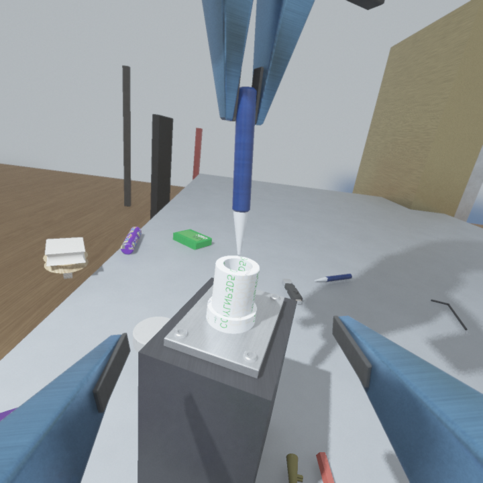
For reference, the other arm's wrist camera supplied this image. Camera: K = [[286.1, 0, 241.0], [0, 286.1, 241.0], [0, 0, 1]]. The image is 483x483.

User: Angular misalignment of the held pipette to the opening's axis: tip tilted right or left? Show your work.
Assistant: Tip at (239, 254)
50 mm back along its center line: (243, 155)
If it were straight, that would be at (252, 156)
The difference has a component of 9.0 px left
At about 2.11 px/mm, that's 9.0 / 2.11 = 4.3 mm
Its tail end leans asin(4.3 / 50) = 5° that way, so its tip points right
Answer: Right
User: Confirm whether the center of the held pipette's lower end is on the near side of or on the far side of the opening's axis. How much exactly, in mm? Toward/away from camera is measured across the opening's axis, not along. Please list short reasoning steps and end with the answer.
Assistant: Tip at (239, 254), opening at (237, 264)
Gap along the axis ≈ 1.6 mm
Pushed straight in, it lands at (238, 257)
Its miss has a component of 7.4 px to the far side
Scale that way ≈ 0.79 px/mm
Offset = 7.4 / 0.79 = 9.4 mm
Answer: 9.4 mm to the far side
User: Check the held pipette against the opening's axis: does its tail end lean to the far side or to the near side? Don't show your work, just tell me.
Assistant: Far side
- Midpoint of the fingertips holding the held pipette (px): (241, 122)
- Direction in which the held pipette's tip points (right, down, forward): [-0.05, 0.96, 0.27]
